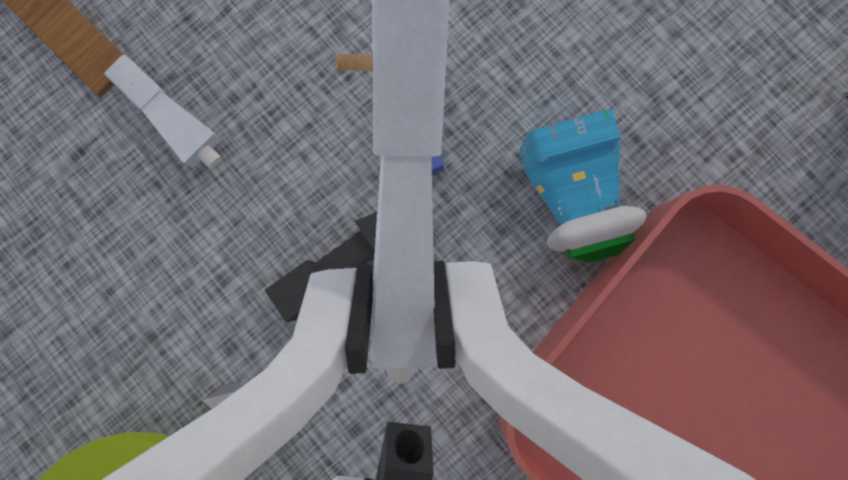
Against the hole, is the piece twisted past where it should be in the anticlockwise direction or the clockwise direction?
anticlockwise
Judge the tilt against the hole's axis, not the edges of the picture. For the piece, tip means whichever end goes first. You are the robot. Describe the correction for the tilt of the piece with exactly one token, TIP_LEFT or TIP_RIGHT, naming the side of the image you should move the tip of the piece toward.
TIP_LEFT
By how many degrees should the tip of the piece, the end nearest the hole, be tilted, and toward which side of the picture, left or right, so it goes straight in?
8° to the left
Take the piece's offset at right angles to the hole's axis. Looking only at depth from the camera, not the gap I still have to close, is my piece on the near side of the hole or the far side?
It's on the near side.
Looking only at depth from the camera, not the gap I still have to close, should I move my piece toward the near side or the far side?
Toward the far side.
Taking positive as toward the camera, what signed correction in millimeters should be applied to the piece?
-0.9 mm
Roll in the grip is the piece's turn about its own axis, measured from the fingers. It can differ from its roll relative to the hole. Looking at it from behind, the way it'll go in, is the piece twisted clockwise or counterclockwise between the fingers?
counterclockwise
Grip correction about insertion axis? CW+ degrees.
+3°
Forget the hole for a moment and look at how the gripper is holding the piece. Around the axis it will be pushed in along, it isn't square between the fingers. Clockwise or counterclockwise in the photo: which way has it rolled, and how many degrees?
counterclockwise, 3 degrees
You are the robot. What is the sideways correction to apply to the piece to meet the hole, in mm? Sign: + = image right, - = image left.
+4.3 mm
